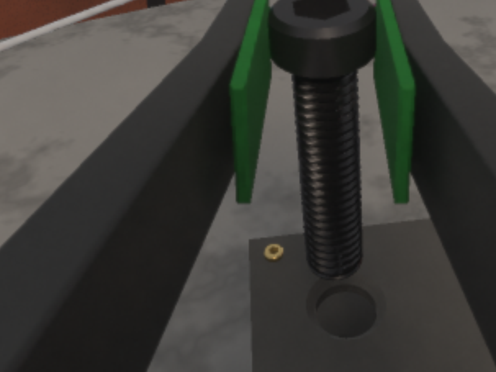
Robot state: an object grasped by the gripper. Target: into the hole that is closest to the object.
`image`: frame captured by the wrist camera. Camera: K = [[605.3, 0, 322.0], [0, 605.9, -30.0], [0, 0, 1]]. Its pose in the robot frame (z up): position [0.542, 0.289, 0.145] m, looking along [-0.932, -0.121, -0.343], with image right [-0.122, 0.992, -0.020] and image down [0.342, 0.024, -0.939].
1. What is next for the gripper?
Swing the object's tail end 2° farther from the camera, pivoting on its tip. Shift the object 2.2 mm right and 3.7 mm closer to the camera. Then guide it straight in.
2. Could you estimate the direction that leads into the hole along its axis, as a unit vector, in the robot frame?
[0.00, 0.00, -1.00]
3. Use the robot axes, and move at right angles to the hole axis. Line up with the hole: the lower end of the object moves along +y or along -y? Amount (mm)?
+y, 2.6 mm
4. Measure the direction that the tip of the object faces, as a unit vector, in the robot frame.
[-0.04, 0.02, -1.00]
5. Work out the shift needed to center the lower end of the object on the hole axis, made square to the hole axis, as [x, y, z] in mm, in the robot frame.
[3.5, 2.6, 0.0]
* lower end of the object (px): [334, 257]
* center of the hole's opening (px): [346, 303]
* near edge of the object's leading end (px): [334, 281]
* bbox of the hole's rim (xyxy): [315, 277, 377, 330]
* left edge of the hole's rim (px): [315, 302]
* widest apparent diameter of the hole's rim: 62 px
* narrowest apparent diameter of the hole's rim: 53 px
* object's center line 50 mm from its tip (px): [323, 43]
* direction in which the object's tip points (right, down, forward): [0.05, 0.92, 0.38]
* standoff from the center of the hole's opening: 8.1 mm
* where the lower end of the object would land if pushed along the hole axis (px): [335, 287]
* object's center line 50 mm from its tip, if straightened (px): [331, 38]
